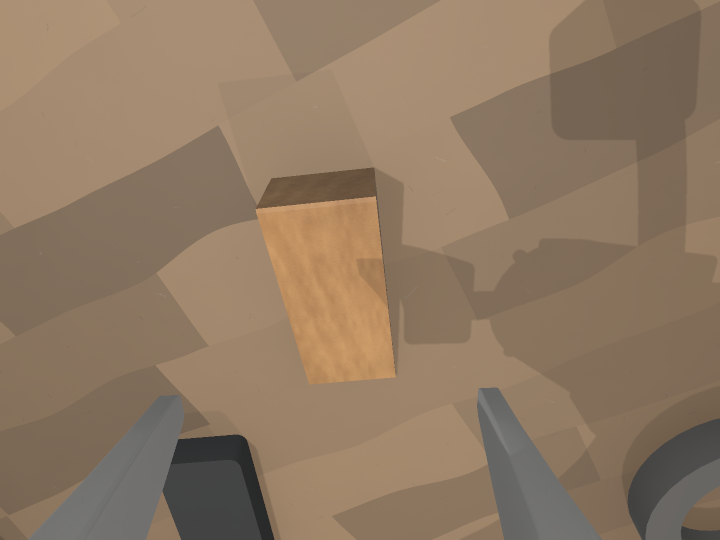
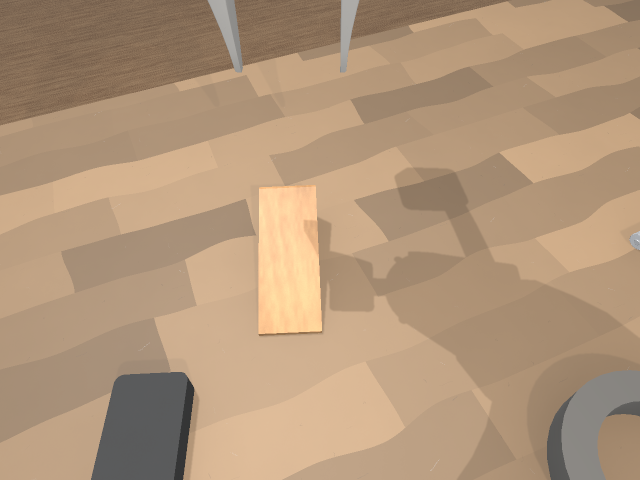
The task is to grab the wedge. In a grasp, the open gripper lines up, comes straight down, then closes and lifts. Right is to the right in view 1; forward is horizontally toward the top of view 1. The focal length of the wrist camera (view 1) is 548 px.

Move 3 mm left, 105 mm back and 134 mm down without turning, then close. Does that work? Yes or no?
No

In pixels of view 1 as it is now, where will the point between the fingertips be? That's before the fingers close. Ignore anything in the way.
(344, 389)
